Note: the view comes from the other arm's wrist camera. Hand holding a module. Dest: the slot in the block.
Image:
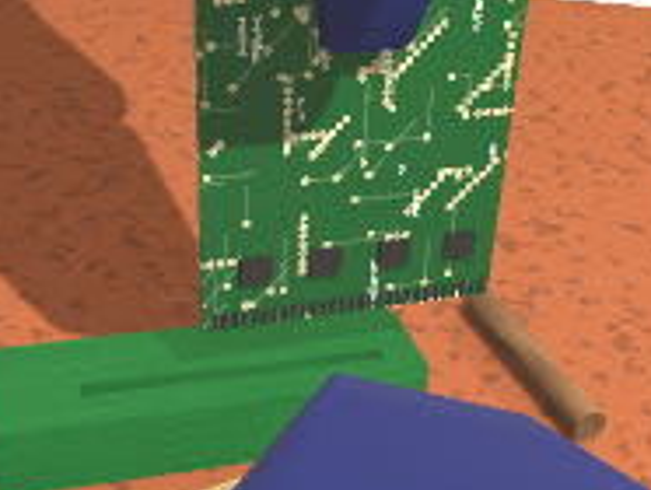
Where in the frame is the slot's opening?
(235, 371)

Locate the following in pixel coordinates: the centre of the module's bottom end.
(348, 311)

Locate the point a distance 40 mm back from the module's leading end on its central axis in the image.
(360, 120)

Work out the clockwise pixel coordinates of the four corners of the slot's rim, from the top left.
(77, 386), (379, 349), (384, 358), (80, 396)

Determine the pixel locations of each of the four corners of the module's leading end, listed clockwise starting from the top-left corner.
(205, 328), (479, 290), (482, 294), (207, 333)

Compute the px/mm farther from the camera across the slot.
2.8

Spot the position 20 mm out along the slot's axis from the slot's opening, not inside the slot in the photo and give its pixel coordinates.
(236, 284)

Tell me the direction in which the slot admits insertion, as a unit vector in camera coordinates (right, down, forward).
[-0.07, 0.77, 0.63]

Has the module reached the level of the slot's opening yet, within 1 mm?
no

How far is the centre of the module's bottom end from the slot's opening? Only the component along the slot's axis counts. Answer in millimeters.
11 mm

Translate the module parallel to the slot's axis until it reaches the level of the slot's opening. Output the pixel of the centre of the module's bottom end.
(345, 357)

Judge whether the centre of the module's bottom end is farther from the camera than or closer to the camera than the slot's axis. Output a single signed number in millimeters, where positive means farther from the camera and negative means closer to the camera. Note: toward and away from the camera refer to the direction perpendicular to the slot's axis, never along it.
7

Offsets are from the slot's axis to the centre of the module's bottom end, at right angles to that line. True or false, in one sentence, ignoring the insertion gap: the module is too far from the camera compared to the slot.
True, it is too far from the camera.

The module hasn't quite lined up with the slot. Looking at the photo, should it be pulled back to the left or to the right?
It should be pulled back to the left.

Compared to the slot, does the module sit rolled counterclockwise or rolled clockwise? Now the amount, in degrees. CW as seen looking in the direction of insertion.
counterclockwise, 2°
